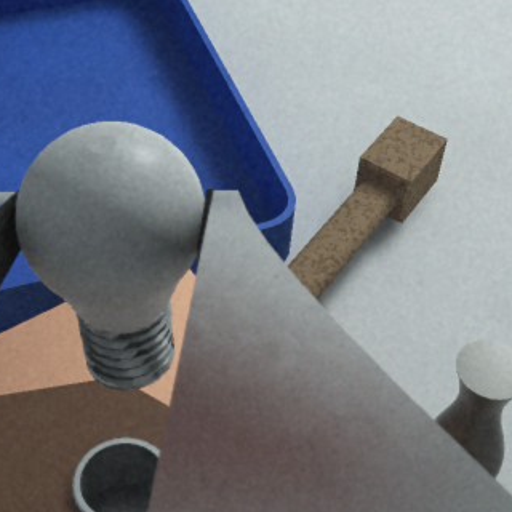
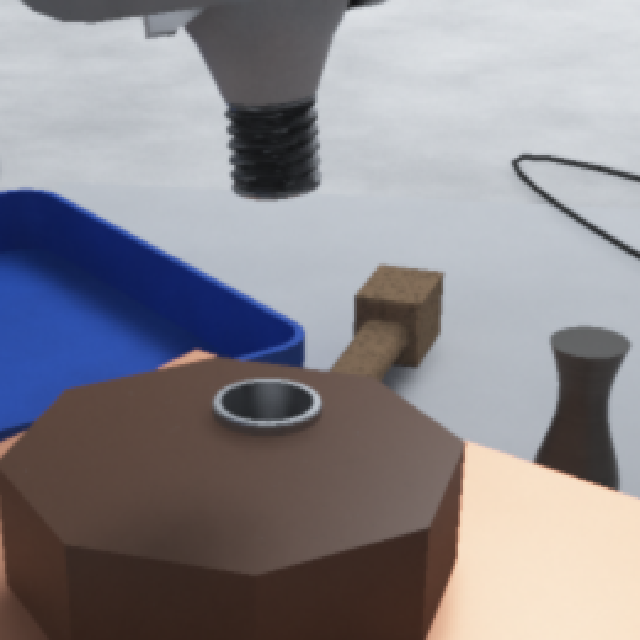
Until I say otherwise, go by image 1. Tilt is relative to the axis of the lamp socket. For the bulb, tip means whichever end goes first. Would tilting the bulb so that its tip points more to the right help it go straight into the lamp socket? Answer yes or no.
no

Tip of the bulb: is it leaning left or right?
Right.

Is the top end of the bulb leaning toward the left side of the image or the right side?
Left side

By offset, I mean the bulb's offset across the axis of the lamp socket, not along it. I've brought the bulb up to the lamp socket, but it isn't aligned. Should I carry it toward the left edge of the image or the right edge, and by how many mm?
The left edge, 2.0 mm

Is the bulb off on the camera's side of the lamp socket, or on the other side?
the other side

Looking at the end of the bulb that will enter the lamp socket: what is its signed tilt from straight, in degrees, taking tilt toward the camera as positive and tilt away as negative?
3°

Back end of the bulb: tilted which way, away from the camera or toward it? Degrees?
Away from the camera, 3°

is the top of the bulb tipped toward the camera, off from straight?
no
